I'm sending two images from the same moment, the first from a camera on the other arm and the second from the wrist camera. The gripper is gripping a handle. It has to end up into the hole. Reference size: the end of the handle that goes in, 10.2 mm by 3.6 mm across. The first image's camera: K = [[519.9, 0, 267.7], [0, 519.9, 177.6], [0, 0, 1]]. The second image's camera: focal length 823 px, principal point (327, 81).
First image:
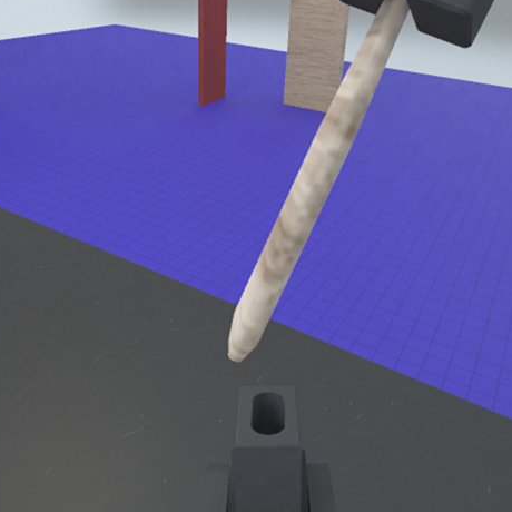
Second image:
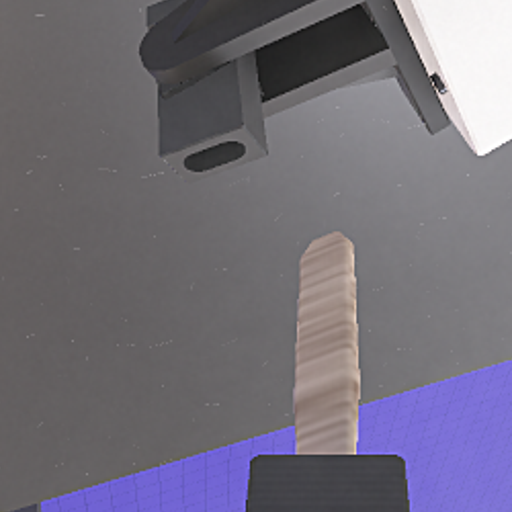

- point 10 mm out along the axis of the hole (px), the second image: (218, 198)
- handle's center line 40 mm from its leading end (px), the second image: (326, 418)

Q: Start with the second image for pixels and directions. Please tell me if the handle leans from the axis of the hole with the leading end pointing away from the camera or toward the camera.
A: away
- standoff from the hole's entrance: 23.4 mm
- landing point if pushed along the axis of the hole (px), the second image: (308, 139)
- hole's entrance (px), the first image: (268, 412)

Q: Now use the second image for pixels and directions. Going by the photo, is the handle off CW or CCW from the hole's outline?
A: It's off 4° CCW.

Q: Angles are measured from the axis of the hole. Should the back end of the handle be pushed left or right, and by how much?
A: Right, 8°
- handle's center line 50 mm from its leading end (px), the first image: (380, 36)
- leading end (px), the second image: (326, 240)

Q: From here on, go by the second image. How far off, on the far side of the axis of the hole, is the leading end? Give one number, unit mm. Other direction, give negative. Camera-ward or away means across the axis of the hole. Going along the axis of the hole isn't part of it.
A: -1.7

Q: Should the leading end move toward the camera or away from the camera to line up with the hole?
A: away
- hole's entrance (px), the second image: (214, 156)
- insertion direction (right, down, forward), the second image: [-0.15, -0.74, 0.65]
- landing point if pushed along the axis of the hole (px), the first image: (236, 485)
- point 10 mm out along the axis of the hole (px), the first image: (268, 365)
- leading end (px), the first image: (235, 349)
